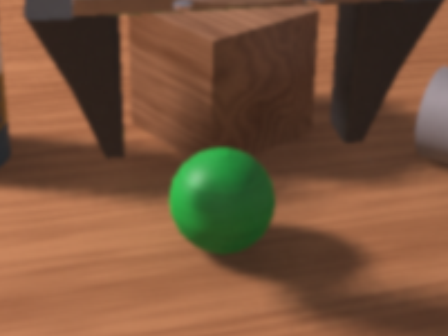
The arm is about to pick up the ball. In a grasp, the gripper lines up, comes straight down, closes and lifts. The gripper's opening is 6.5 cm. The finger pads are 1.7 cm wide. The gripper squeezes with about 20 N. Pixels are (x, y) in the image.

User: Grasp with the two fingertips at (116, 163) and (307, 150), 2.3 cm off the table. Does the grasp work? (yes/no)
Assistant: no
